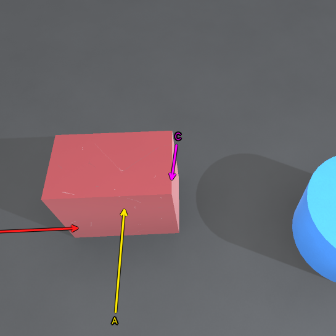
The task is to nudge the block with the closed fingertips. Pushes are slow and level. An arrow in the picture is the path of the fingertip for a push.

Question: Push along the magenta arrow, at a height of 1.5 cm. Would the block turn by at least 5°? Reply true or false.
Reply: true
